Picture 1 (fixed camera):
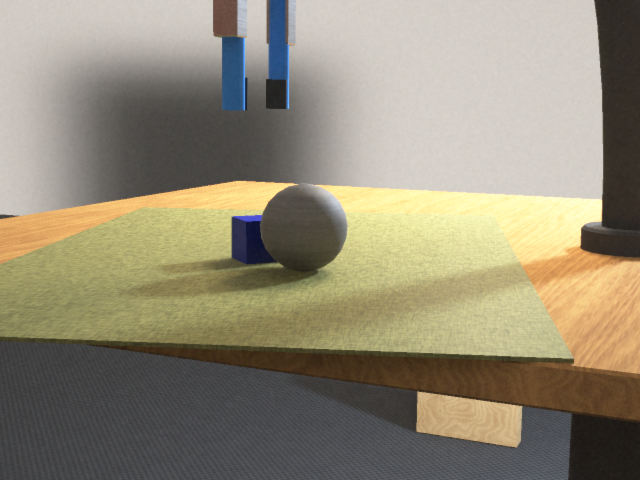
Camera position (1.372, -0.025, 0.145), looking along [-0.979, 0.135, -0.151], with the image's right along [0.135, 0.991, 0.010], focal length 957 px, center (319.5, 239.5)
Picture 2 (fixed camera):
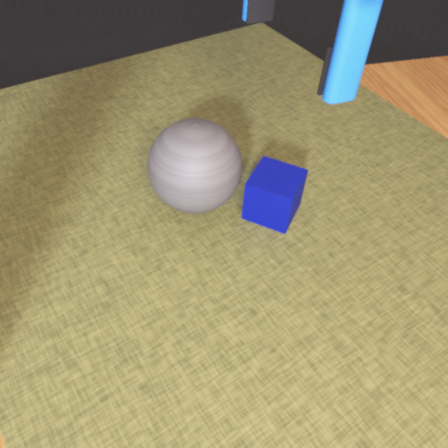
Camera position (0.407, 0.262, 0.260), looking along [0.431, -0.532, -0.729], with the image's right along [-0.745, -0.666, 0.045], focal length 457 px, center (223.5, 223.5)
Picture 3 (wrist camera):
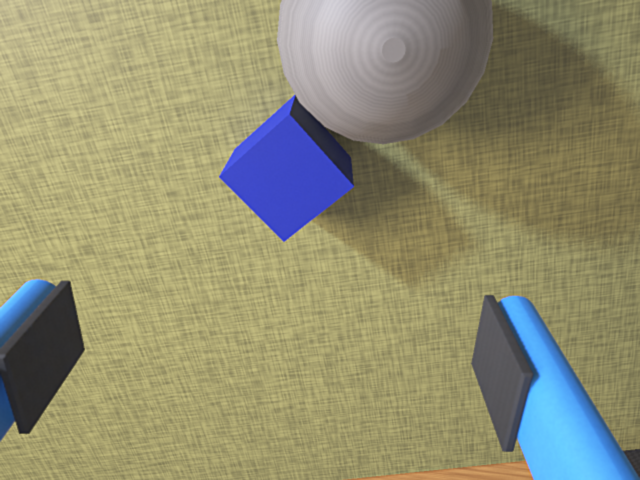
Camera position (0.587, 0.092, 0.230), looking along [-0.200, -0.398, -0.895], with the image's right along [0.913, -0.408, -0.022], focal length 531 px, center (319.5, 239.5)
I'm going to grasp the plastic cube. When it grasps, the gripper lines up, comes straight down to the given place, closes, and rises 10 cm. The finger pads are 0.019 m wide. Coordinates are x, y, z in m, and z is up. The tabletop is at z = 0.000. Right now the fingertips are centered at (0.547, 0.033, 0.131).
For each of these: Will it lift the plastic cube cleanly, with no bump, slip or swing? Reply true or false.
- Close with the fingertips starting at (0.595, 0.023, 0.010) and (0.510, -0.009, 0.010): false
